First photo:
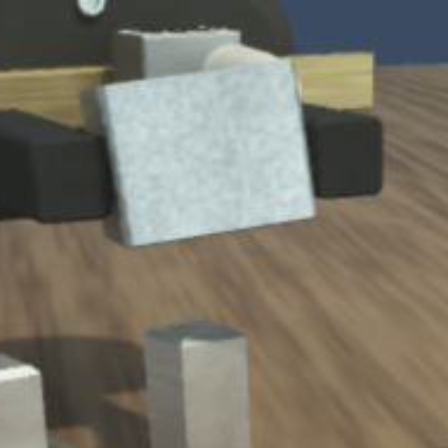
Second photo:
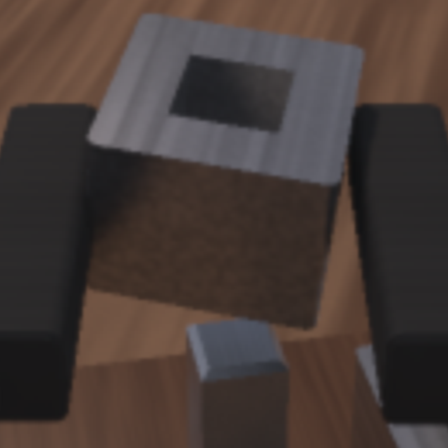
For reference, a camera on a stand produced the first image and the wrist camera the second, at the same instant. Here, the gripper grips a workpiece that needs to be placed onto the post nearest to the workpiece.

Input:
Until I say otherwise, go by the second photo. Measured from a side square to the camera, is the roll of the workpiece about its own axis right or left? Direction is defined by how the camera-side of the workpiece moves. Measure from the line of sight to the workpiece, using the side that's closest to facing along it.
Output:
left
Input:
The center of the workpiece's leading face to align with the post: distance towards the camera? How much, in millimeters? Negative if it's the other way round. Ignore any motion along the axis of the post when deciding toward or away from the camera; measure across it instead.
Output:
1
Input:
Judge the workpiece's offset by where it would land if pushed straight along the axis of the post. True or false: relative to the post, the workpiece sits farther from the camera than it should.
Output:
True
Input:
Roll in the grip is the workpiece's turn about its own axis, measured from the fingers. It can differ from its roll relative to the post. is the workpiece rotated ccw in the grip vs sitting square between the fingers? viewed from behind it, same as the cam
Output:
no
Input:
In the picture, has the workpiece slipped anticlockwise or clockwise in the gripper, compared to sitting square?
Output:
clockwise
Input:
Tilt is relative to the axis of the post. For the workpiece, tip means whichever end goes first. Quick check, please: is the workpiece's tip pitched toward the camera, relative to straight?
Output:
No
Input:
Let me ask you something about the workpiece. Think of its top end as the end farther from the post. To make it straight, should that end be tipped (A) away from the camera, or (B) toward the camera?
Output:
A
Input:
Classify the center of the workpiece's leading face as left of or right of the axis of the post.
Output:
left
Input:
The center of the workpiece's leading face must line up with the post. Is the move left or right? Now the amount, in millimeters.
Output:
right, 2 mm
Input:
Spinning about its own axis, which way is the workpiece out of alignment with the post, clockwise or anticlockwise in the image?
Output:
It's out clockwise.
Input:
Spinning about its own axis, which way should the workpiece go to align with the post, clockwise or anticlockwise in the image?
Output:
It should go anticlockwise.
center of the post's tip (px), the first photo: (193, 328)
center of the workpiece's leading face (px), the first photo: (207, 228)
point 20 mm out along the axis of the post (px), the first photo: (184, 163)
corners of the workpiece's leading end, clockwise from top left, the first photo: (103, 238), (278, 209), (319, 218), (126, 250)
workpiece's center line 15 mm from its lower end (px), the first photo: (186, 100)
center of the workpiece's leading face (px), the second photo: (218, 236)
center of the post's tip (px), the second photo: (236, 341)
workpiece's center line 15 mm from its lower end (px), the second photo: (230, 117)
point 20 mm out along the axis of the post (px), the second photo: (237, 179)
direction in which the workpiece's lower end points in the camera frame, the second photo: [-0.05, 0.80, 0.60]
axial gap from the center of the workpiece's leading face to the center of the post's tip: 12 mm
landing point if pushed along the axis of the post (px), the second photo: (219, 332)
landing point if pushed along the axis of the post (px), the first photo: (212, 329)
